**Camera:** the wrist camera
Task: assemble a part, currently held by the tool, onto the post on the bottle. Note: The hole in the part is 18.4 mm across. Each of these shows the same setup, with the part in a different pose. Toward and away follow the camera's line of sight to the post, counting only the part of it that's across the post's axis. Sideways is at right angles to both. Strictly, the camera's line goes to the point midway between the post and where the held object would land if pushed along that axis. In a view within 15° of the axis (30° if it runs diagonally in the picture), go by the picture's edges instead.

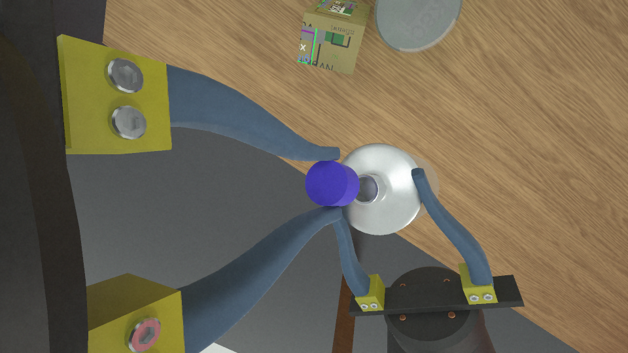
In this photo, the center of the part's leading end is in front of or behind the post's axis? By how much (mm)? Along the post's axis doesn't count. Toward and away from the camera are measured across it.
behind, 4.0 mm
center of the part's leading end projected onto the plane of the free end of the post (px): (356, 184)
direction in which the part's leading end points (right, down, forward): [0.45, 0.10, 0.89]

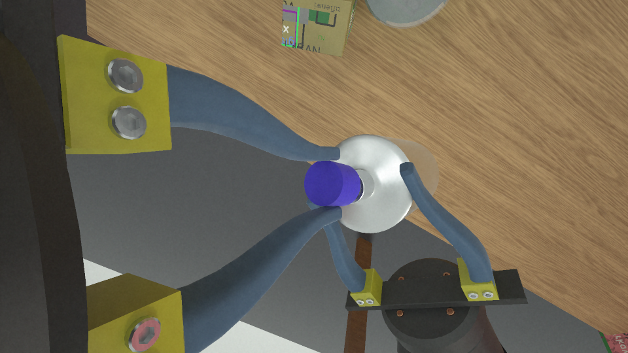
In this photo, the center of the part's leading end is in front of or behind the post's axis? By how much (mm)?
in front, 0.6 mm
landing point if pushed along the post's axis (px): (348, 183)
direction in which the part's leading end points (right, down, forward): [0.57, 0.09, 0.81]

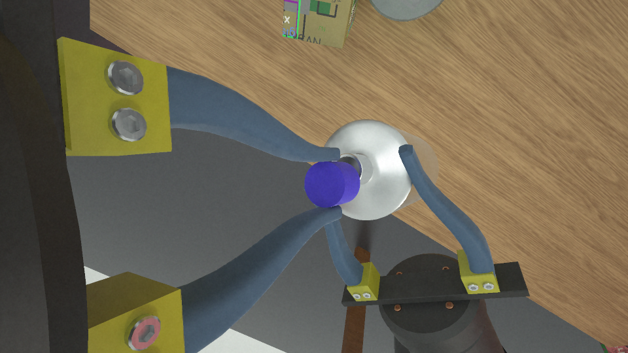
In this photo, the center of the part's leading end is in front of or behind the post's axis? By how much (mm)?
behind, 1.2 mm
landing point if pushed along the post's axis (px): (345, 182)
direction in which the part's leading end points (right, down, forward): [0.52, -0.03, 0.85]

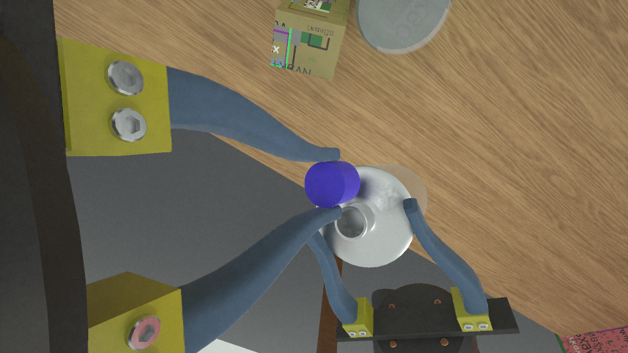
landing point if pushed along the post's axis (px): (341, 181)
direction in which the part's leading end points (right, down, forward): [0.52, -0.07, 0.85]

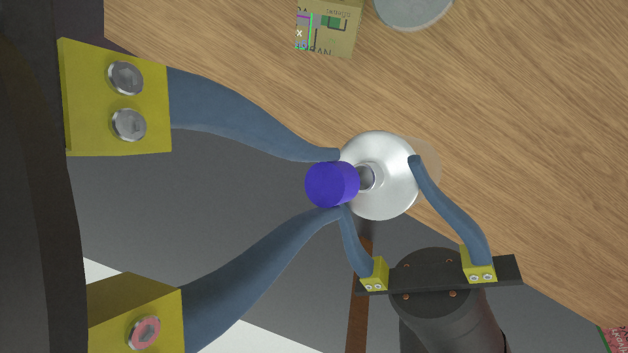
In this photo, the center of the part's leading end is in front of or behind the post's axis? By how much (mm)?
0.0 mm
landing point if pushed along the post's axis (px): (361, 177)
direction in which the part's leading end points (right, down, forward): [0.52, -0.07, 0.85]

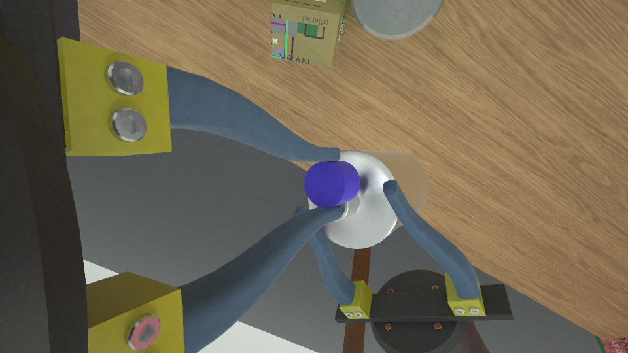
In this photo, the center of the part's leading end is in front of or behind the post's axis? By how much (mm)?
in front, 9.6 mm
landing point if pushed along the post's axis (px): (343, 181)
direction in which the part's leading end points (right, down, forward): [0.52, -0.07, 0.85]

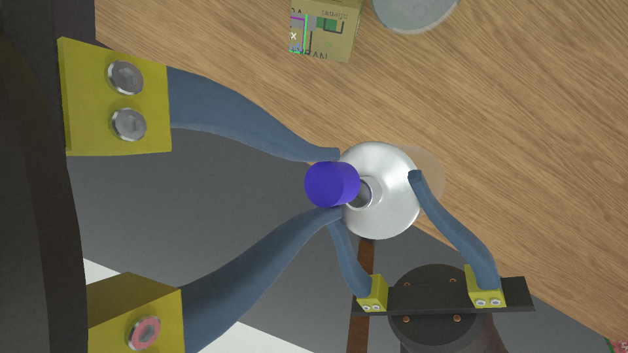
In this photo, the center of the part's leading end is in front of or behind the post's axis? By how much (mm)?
behind, 1.7 mm
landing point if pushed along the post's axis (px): (350, 181)
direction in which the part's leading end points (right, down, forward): [0.55, -0.02, 0.83]

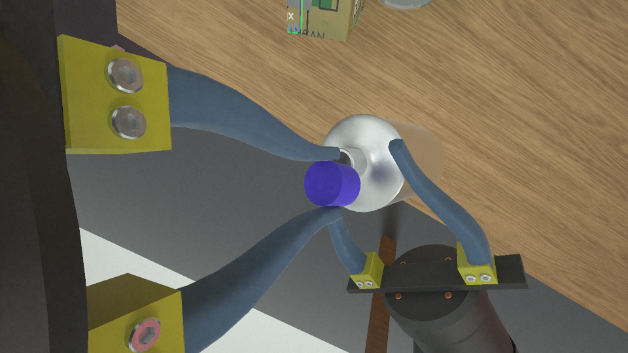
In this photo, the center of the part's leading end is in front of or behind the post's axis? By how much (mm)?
in front, 5.7 mm
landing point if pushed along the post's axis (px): (350, 183)
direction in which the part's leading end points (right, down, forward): [0.59, 0.10, 0.80]
